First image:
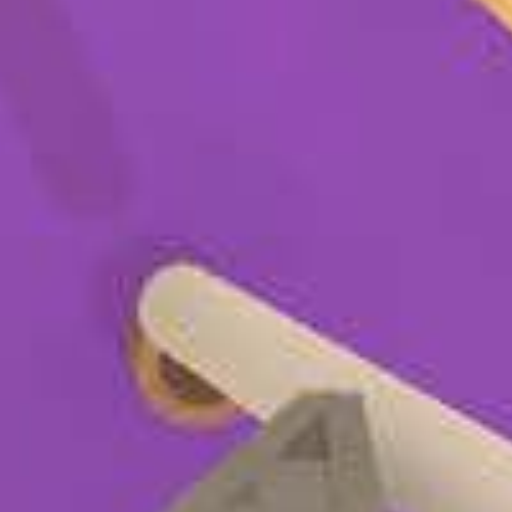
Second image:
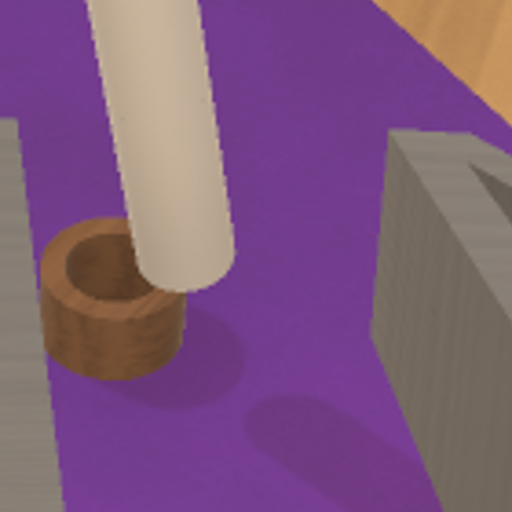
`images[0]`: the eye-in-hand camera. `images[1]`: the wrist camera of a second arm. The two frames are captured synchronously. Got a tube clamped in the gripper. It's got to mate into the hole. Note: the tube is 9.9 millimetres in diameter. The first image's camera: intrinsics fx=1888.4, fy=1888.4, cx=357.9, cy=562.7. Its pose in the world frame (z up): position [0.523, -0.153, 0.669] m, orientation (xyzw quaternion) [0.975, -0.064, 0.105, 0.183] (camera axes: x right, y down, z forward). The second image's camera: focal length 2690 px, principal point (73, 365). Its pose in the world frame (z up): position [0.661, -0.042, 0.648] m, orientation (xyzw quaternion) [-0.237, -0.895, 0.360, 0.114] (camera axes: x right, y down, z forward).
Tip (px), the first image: (181, 308)
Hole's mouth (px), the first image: (202, 364)
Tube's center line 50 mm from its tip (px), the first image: (369, 427)
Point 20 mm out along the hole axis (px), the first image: (230, 410)
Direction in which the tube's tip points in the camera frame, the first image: [-0.41, -0.33, 0.85]
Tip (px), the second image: (186, 254)
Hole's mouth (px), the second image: (114, 267)
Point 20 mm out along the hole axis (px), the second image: (123, 120)
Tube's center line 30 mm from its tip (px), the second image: (148, 38)
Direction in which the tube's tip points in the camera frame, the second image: [0.15, 0.63, 0.76]
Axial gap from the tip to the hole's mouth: 8.0 mm
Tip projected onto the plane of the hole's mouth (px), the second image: (181, 311)
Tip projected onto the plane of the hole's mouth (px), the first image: (171, 292)
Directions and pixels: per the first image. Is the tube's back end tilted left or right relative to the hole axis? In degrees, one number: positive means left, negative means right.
-11
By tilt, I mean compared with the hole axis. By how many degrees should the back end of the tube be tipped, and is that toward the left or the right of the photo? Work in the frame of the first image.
11°, toward the left.
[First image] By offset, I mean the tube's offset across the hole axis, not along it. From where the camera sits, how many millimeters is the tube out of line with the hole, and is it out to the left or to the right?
3.4 mm, to the left
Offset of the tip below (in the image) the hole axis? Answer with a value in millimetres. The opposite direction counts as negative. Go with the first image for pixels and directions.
-8.6
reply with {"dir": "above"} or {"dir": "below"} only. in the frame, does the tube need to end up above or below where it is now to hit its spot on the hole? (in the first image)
{"dir": "below"}
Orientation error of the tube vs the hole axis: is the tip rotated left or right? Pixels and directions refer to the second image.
Right
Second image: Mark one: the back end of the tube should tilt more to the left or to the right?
right
